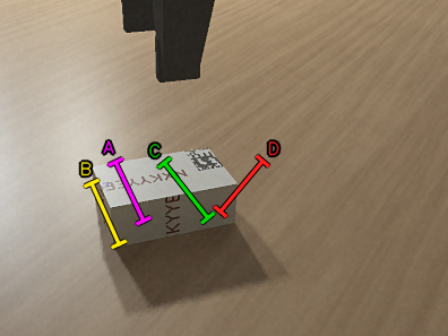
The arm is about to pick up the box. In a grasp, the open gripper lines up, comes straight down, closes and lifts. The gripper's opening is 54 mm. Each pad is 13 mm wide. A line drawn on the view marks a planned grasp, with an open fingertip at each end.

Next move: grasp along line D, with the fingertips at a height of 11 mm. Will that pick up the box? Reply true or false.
false
